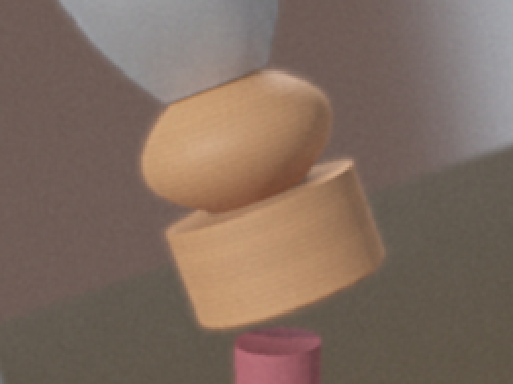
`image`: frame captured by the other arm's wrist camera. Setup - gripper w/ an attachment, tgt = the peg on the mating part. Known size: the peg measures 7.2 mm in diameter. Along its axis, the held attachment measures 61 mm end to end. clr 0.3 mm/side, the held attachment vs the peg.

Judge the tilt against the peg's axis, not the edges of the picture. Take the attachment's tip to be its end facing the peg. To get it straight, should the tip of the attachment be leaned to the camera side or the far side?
Lean it 5° to the far side.
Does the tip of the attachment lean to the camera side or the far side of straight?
It leans to the camera side, by 5°.
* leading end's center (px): (293,289)
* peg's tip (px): (277,341)
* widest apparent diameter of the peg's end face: 86 px
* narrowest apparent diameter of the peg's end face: 29 px
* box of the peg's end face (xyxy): [234, 327, 320, 356]
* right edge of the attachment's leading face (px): (386,255)
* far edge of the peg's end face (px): (277,327)
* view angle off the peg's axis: 70 deg
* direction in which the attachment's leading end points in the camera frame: [0.35, 0.92, 0.16]
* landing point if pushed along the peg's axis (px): (294,340)
